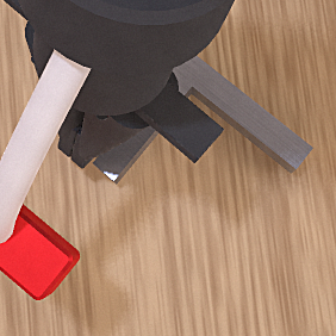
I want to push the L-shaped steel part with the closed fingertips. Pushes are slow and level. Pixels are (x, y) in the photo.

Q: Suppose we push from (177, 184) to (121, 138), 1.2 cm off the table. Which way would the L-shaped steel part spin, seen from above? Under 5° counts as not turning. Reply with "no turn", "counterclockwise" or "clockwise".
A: clockwise
